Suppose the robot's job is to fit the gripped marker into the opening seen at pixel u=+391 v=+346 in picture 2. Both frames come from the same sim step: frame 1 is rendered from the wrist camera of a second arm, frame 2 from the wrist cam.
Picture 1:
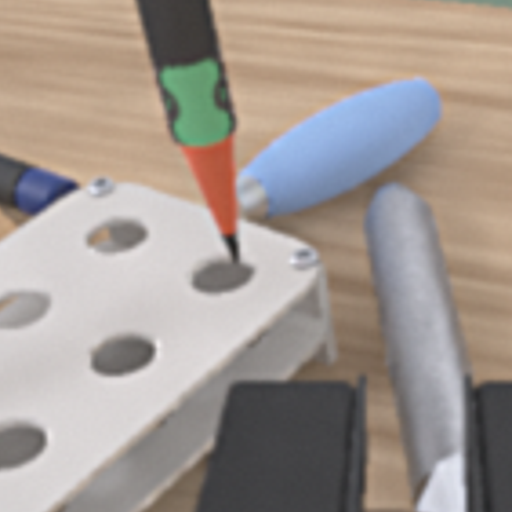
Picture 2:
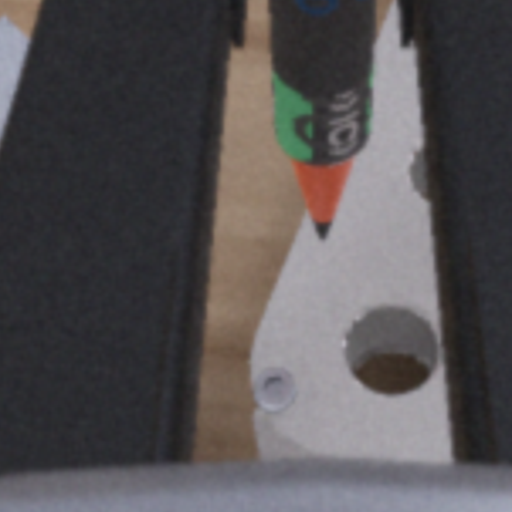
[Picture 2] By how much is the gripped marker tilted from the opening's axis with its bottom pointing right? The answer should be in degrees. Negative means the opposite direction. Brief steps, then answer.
Bottom at [322, 236]
50 mm back along its center line: [322, 17]
If it were straight, that would be at [303, 17]
The difference has a component of 19.4 px right
At about 8.85 px/mm, that's 19.4 / 8.85 = 2.2 mm
Its top leans asin(2.2 / 50) = 3° that way, so its bottom points left
=> -3
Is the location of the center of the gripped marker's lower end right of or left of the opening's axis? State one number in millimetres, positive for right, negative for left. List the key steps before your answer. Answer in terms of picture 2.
Bottom at [322, 236], opening at [391, 346]
Gap along the axis ≈ 11.3 mm
Pushed straight in, it lands at [326, 275]
Its miss has a component of 61.5 px left
Scale that way ≈ 7.18 px/mm
Offset = 61.5 / 7.18 = 8.6 mm
=> -8.6
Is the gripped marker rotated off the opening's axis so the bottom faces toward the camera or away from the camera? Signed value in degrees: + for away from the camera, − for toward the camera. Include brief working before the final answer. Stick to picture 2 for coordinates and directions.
Bottom at [322, 236]
50 mm back along its center line: [322, 17]
If it were straight, that would be at [303, 17]
The difference has a component of 0.7 px toward the camera
At about 7.15 px/mm, that's 0.7 / 7.15 = 0.1 mm
Its top leans asin(0.1 / 50) = 0° that way
=> 0
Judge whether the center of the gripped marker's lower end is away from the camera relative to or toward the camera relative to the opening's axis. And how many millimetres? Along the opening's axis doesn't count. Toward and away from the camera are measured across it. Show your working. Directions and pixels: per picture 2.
Picture 2: bottom at [322, 236], opening at [391, 346]
Picture 1: bottom at [236, 260], opening at [221, 272]
Let g be the gap along the axis, d the offset away from picture 2's camera, and s the offset to the right in picture 2
s ≈ -8.6 mm
In picture 2 it looks 14.2 mm out along the axis: 0.42 g + 0.91 d + 0.04 s = 14.2
In picture 1 it looks 1.7 mm out along the axis: 0.83 g - 0.51 d + 0.24 s = 1.7
Solving: g = 11.2 mm, d = 10.8 mm
=> away, 10.8 mm
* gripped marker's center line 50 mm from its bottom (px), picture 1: [175, 11]
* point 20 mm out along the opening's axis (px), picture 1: [203, 187]
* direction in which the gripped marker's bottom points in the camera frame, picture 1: [0.12, 0.75, 0.65]
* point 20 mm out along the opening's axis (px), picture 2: [390, 276]
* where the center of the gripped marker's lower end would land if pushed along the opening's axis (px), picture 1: [245, 308]
